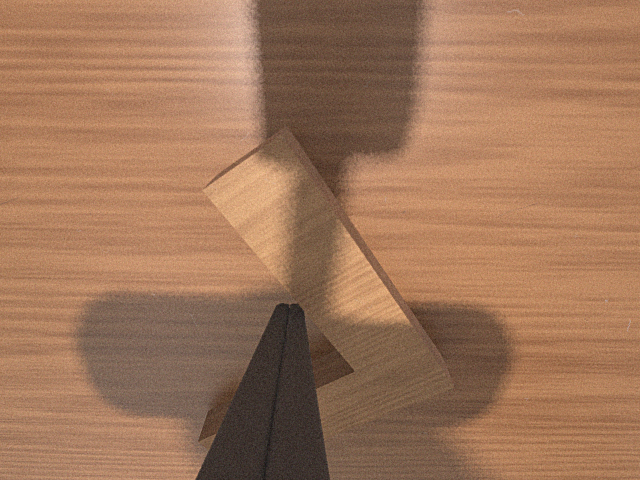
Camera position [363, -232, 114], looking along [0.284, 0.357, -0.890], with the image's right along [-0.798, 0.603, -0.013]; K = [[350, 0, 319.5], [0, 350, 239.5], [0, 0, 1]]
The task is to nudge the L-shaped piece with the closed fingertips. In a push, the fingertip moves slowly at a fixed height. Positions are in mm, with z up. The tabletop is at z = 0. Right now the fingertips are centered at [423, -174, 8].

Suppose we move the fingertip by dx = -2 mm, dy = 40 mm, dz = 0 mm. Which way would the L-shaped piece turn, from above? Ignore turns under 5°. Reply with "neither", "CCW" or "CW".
neither
